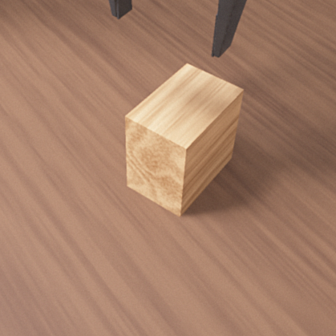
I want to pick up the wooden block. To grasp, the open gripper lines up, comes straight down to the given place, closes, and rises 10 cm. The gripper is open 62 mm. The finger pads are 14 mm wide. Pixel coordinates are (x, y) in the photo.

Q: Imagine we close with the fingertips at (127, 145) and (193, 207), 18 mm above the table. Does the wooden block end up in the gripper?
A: Yes.
